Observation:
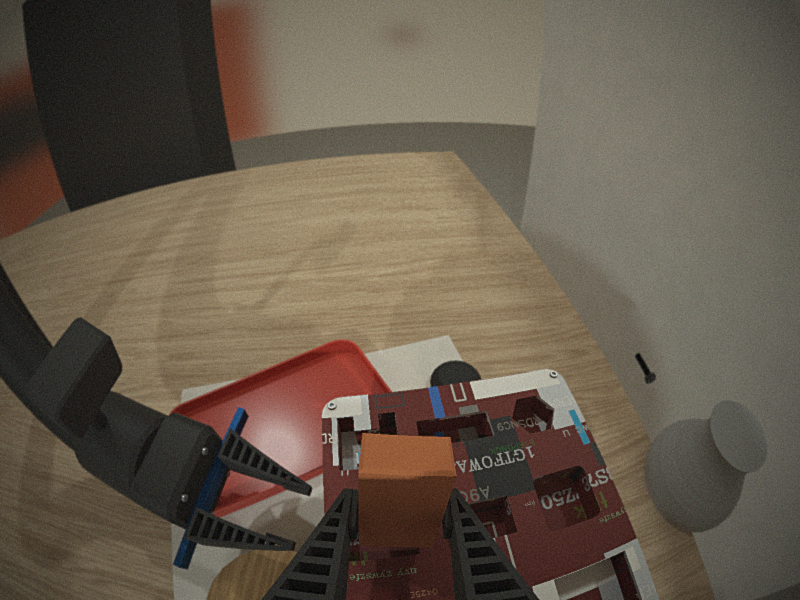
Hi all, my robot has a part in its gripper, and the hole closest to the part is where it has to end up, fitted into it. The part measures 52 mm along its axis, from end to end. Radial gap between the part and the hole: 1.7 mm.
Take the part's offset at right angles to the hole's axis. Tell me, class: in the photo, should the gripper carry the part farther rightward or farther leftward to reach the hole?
It should carry it farther leftward.
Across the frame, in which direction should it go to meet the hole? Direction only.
left
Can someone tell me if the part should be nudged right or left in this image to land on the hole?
It should be nudged left.
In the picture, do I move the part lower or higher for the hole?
Move it lower in the picture.
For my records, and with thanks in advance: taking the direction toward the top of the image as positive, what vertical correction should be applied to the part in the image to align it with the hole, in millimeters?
-1 mm
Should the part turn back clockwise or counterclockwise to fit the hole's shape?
counterclockwise
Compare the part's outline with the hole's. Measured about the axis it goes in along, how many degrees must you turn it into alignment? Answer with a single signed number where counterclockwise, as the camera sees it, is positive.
+8 degrees
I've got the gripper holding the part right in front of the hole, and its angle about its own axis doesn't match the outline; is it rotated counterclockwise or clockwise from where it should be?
It's rotated 8° clockwise from where it should be.
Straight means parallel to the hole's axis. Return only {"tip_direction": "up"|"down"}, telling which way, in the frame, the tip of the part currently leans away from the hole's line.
{"tip_direction": "down"}
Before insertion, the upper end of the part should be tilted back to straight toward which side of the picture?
Left
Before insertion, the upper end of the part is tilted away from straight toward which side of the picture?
Right
